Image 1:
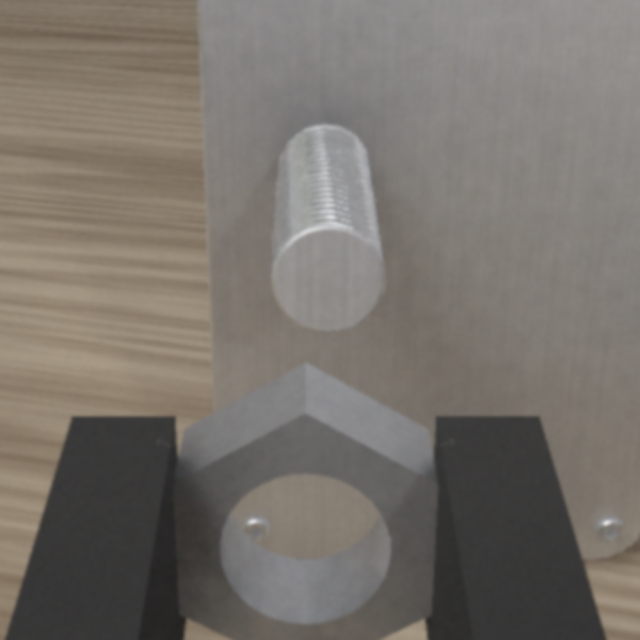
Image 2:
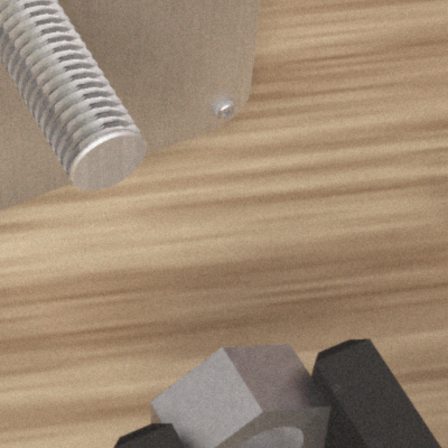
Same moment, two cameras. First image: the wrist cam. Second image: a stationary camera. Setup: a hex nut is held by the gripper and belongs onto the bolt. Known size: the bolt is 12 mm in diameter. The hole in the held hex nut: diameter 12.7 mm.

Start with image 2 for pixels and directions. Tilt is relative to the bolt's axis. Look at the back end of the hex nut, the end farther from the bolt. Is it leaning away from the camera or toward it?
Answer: Toward it
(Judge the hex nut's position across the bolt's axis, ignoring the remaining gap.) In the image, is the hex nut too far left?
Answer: Yes
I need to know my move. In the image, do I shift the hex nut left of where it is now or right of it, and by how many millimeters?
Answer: Right of it, 3 mm
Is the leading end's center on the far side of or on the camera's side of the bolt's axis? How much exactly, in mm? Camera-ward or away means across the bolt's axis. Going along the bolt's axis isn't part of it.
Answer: Far side, 3 mm
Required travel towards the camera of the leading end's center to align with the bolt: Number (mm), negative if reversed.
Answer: 3
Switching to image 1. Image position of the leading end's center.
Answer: x=306, y=490
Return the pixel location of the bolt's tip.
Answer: x=328, y=281
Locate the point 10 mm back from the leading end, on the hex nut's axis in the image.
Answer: x=305, y=549
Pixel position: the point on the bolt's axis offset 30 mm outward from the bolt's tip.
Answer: x=332, y=410
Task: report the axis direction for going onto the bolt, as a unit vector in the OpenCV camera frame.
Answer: [0.00, -0.53, 0.85]
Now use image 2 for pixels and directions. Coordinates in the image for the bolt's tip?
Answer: x=109, y=163
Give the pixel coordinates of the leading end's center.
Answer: x=218, y=395
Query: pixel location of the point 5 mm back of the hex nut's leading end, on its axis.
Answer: x=237, y=426
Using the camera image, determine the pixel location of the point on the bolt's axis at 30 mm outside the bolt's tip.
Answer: x=212, y=333
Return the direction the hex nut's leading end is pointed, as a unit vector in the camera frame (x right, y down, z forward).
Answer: [-0.41, -0.69, 0.60]
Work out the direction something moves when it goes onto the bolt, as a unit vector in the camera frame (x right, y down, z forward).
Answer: [-0.41, -0.72, 0.56]
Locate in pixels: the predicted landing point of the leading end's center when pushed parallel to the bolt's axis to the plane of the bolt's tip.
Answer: x=95, y=187
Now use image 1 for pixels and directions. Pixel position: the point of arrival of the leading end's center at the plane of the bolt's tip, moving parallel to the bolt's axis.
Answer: x=306, y=320
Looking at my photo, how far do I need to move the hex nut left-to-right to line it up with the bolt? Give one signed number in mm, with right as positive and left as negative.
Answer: +2 mm
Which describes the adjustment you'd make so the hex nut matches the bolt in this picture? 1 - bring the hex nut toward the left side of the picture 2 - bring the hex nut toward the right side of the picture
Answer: 2
